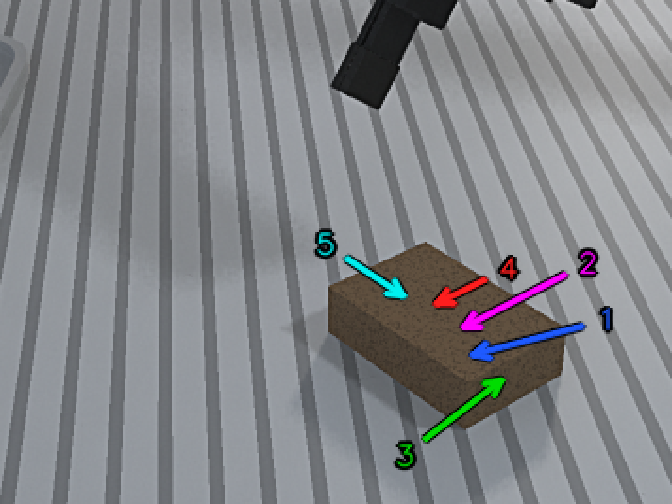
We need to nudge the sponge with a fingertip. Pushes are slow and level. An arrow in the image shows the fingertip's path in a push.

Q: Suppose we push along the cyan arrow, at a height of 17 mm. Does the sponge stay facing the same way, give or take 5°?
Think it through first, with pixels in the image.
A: The push goes from (347, 258) to (403, 295).
In the image, it goes mostly right.
The center of mass is at (444, 330). Projected to the push's height, it's at (444, 321).
The push's line passes through the center of mass.
Pushing right, through the center of mass, slides it with almost no turn.
Answer: Yes.
